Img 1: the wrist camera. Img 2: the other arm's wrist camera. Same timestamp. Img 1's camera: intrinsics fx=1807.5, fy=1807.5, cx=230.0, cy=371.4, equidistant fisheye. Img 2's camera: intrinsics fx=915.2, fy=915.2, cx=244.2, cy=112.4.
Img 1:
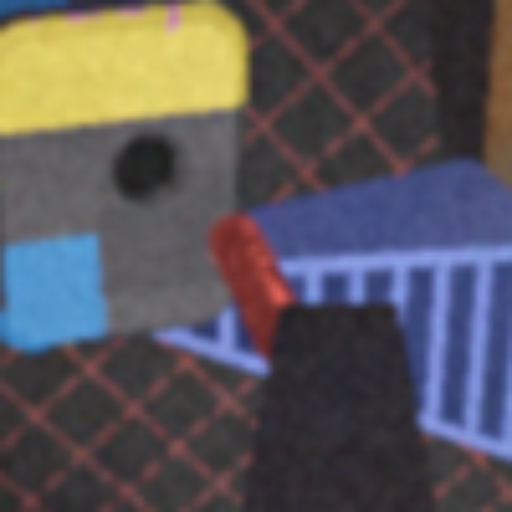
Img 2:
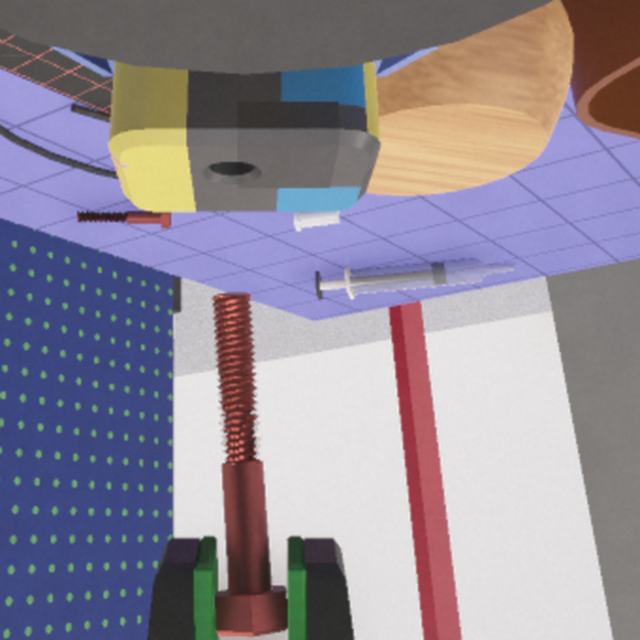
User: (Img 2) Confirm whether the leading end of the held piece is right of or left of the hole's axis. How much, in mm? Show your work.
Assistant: Tip at [231, 295], hole at [232, 173]
Gap along the axis ≈ 17.4 mm
Pushed straight in, it lands at [232, 165]
Its miss has a component of 0.2 px right
Scale that way ≈ 7.57 px/mm
Offset = 0.2 / 7.57 = 0.0 mm
Answer: 0.0 mm

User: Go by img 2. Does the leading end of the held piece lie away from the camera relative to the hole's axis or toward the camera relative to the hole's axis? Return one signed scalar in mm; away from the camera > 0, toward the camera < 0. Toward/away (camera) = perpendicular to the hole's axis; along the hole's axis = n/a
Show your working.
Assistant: Img 2: tip at [231, 295], hole at [232, 173]
Img 1: tip at [233, 236], hole at [150, 168]
Let g be the gap along the axis, d the offset away from img 2's camera, and s the offset to the right in img 2
s ≈ 0.0 mm
In img 2 it looks 15.0 mm out along the axis: 0.92 g + 0.38 d = 15.0
In img 1 it looks 2.3 mm across the axis (right is positive): -0.83 d - 0.56 s = 2.3
Solving: g = 17.4 mm, d = -2.8 mm
Answer: -2.8

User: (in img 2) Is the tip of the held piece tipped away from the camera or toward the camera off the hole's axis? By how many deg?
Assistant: toward, 5°

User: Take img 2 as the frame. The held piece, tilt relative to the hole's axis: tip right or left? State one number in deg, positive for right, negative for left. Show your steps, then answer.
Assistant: Tip at [231, 295]
30 mm back along its center line: [249, 568]
If it were straight, that would be at [229, 570]
The difference has a component of 19.6 px right
At about 9.17 px/mm, that's 19.6 / 9.17 = 2.1 mm
Its tail end leans asin(2.1 / 30) = 4° that way, so its tip points left
Answer: -4

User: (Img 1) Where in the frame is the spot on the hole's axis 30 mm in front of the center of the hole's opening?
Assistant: [250, 300]

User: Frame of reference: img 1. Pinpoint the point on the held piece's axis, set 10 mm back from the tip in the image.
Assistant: [261, 291]

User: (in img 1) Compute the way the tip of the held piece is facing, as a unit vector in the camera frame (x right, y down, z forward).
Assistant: [-0.23, -0.54, 0.81]

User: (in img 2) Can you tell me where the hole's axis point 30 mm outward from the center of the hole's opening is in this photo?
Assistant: [230, 406]

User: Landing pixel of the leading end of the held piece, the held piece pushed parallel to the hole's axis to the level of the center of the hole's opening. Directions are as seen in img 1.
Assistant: [177, 165]
